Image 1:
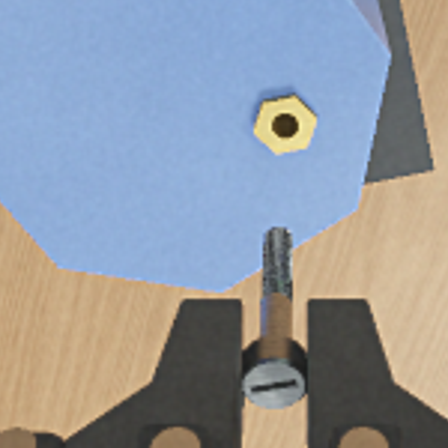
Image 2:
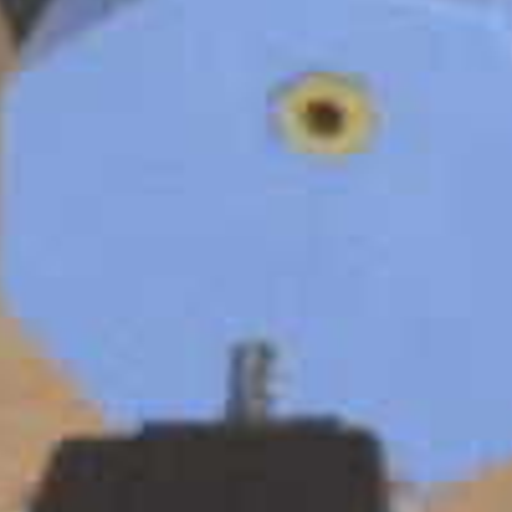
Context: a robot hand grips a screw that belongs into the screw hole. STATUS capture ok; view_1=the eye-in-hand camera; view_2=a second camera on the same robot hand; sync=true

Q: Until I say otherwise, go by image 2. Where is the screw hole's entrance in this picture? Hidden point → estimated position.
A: [323, 118]
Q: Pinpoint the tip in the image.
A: [254, 354]
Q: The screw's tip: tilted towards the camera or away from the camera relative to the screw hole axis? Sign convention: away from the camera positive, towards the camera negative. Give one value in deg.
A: 1.5
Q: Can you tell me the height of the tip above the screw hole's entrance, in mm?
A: 36
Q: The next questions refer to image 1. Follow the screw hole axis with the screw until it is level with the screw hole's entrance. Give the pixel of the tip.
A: [282, 121]
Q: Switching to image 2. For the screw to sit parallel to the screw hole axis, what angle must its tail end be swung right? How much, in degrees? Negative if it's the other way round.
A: -6.5
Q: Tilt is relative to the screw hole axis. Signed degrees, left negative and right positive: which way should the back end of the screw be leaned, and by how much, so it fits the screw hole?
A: -6.5°
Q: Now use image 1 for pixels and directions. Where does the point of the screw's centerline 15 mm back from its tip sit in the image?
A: [276, 317]
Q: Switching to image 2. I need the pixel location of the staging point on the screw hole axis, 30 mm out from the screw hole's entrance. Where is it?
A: [276, 301]
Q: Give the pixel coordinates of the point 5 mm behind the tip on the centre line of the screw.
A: [250, 395]
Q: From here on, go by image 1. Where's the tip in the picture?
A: [278, 237]
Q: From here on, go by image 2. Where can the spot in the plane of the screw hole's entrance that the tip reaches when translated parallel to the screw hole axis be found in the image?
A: [315, 122]
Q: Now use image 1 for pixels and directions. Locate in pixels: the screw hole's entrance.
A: [285, 126]
